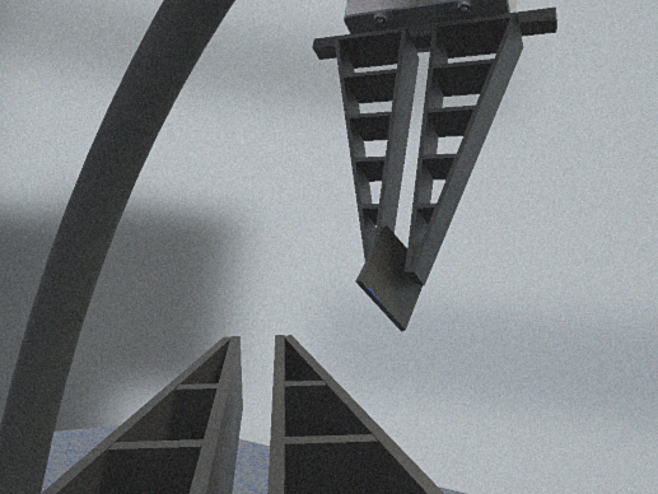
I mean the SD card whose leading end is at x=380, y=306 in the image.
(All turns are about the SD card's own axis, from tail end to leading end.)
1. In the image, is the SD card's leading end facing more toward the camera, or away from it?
Toward
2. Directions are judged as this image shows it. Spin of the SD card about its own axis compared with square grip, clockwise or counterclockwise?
Counterclockwise
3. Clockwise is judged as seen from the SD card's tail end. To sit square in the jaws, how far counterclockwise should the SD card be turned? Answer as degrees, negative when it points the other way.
31.0
